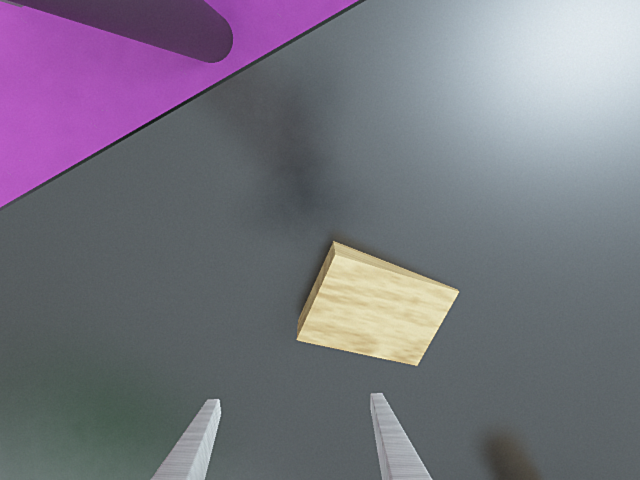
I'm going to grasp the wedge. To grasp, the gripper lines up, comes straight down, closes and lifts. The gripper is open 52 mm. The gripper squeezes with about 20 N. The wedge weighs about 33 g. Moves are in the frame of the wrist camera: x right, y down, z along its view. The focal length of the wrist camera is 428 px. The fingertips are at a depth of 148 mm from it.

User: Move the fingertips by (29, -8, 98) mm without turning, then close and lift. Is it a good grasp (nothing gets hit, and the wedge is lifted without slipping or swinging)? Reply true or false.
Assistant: false

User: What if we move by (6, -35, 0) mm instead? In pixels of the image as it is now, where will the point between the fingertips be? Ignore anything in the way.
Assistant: (313, 303)

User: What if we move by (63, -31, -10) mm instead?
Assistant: (490, 319)

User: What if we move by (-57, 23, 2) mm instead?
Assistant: (131, 466)

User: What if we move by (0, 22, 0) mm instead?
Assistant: (295, 468)

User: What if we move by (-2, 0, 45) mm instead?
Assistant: (296, 365)

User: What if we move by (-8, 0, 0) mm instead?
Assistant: (273, 403)

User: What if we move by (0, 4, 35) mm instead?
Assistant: (300, 380)
